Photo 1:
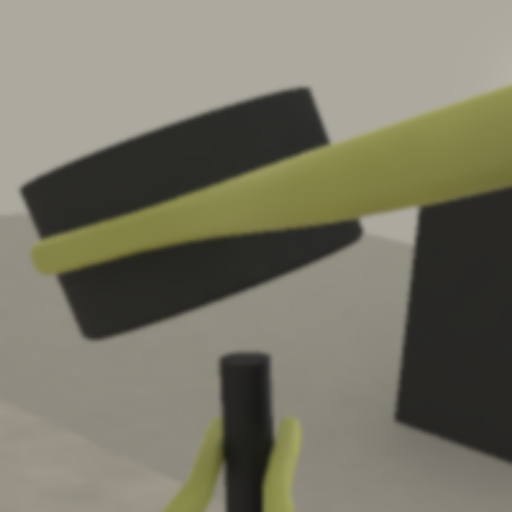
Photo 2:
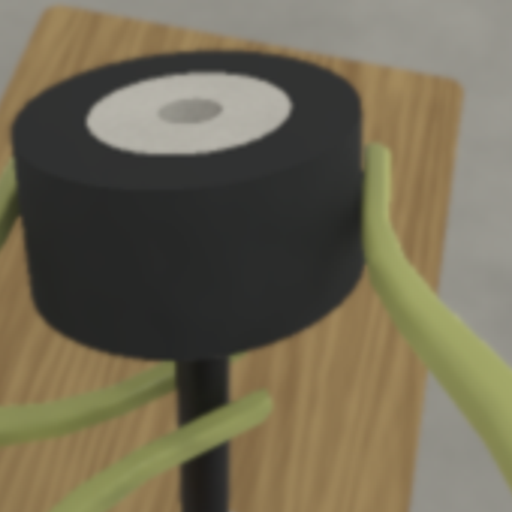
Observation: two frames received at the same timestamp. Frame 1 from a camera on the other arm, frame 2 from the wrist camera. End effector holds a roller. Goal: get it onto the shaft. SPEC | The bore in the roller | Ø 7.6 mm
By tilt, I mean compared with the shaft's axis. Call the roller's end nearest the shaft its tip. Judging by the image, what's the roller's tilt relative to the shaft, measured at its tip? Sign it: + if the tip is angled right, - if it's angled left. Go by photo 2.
3°
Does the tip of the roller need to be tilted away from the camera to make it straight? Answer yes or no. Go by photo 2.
yes
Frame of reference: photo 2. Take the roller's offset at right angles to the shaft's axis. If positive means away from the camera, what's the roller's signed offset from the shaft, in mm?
+2.2 mm
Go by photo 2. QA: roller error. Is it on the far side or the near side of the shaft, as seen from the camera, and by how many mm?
Far side, 2.2 mm
